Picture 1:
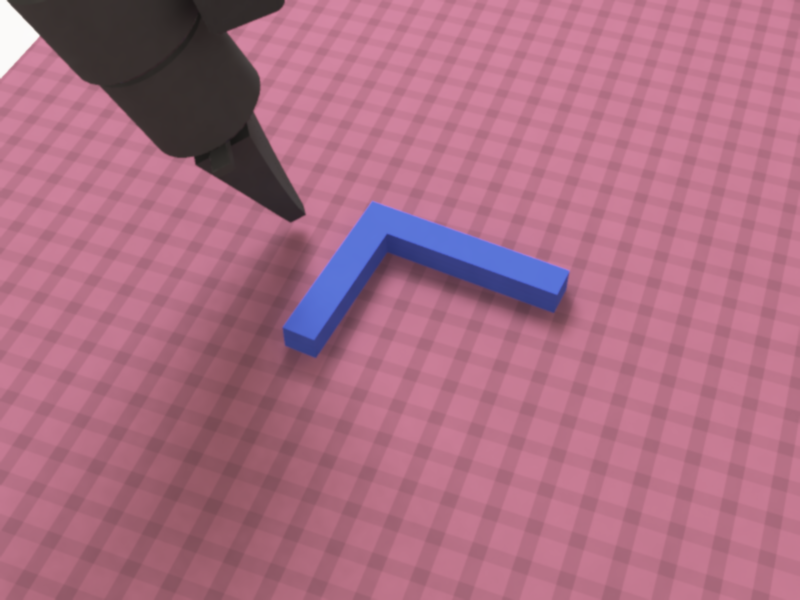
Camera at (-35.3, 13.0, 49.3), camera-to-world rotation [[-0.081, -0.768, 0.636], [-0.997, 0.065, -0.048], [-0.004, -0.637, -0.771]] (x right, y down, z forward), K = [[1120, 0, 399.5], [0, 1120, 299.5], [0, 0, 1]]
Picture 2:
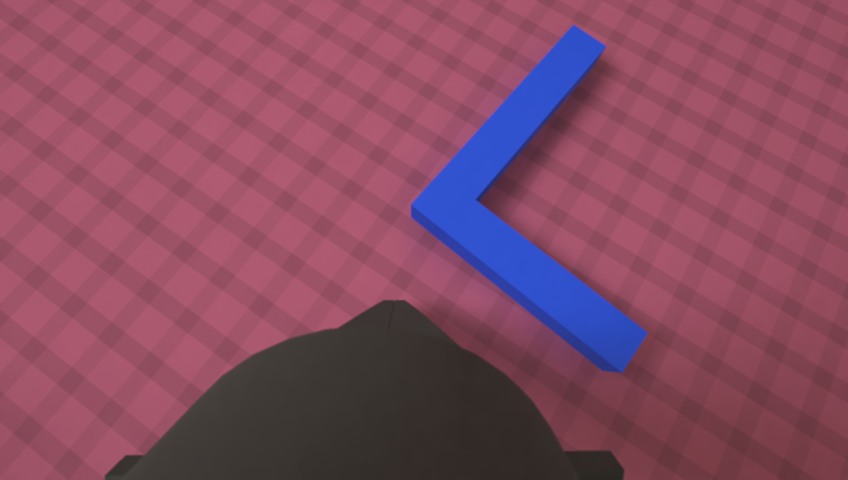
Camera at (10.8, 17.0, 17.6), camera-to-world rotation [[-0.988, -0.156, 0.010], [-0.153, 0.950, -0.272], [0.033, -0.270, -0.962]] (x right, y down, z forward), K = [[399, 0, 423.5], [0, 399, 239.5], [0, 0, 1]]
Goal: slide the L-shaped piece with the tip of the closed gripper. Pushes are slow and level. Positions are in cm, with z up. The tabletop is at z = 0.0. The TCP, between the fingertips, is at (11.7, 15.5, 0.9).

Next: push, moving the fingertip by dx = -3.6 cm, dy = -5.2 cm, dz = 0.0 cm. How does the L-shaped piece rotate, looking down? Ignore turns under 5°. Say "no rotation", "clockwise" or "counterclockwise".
no rotation

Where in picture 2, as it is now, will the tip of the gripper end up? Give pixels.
(494, 209)

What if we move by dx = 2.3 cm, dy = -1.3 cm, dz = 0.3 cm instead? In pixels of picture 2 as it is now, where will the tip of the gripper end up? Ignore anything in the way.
(346, 271)

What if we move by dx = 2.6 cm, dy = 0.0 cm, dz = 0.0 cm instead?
(333, 301)
